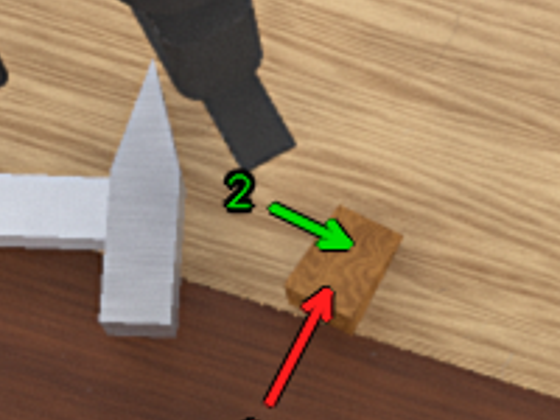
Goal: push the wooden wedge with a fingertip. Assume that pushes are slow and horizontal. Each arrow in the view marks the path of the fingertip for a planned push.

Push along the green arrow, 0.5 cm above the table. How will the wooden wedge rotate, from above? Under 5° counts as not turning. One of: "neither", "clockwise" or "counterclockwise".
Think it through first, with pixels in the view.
The push goes from (273, 207) to (346, 243).
In the view, it goes mostly right.
The center of mass is at (338, 277).
The push's line passes above the center of mass.
Pushing right, above the center of mass, turns it clockwise.
Answer: clockwise
